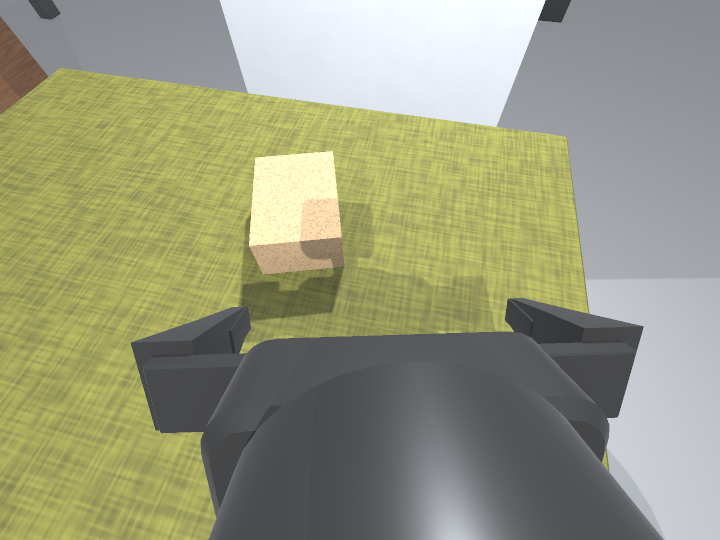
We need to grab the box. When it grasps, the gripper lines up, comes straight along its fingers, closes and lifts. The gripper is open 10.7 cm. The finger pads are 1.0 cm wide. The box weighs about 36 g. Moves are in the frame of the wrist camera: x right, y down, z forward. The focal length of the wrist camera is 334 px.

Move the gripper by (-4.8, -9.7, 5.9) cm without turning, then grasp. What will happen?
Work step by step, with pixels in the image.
Open fingertips: (201, 138) and (382, 133)
Their height above the table: 6.7 cm
Way in: clear.
Between the pads: nothing. They close 3.8 cm to the side of it.
Answer: The fingers miss it, and close on air.
